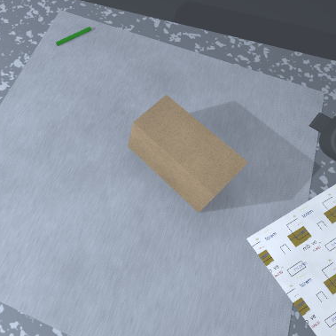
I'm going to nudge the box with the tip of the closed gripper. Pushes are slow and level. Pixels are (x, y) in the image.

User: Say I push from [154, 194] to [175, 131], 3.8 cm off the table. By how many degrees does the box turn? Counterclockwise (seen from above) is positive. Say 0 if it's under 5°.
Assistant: -32
